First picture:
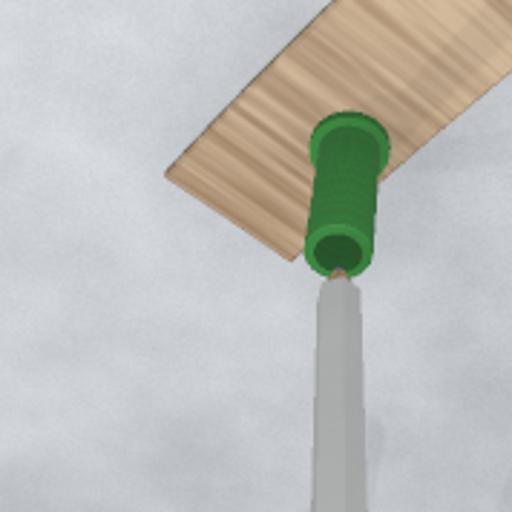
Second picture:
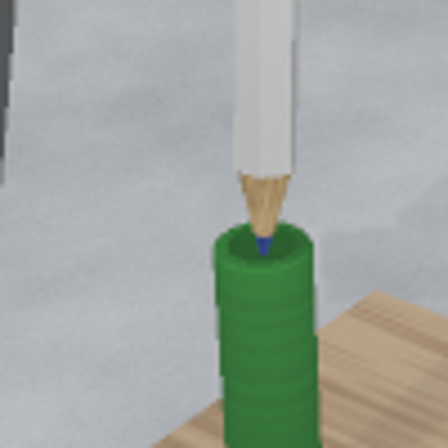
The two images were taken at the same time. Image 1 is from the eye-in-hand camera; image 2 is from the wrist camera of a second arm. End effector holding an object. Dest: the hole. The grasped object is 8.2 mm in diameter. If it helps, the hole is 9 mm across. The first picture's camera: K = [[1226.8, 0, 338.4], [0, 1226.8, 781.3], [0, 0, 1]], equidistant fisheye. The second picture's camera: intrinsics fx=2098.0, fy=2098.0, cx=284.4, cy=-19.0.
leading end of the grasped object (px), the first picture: (338, 267)
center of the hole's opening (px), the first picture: (338, 253)
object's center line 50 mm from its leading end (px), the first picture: (338, 413)
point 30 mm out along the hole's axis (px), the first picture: (327, 355)
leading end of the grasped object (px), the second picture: (263, 254)
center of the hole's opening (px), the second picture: (262, 244)
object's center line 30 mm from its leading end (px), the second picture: (266, 24)
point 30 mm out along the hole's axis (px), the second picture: (251, 28)
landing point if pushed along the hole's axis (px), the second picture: (263, 256)
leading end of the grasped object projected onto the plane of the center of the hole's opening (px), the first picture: (339, 266)
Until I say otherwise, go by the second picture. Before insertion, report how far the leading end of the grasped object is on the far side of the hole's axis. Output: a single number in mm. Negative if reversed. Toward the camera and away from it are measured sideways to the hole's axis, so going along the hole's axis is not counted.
-3.0
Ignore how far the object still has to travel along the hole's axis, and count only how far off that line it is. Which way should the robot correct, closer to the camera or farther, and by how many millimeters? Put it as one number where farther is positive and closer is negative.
+3.0 mm
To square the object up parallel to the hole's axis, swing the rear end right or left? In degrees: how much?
left, 3.5°
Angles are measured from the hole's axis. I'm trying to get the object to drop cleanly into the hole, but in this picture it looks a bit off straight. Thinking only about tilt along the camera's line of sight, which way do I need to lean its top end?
Toward the camera
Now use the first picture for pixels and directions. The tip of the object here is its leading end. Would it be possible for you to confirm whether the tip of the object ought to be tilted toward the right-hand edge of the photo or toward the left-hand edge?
It ought to be tilted toward the right-hand edge.
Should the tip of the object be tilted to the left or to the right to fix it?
The tip should be tilted to the right.
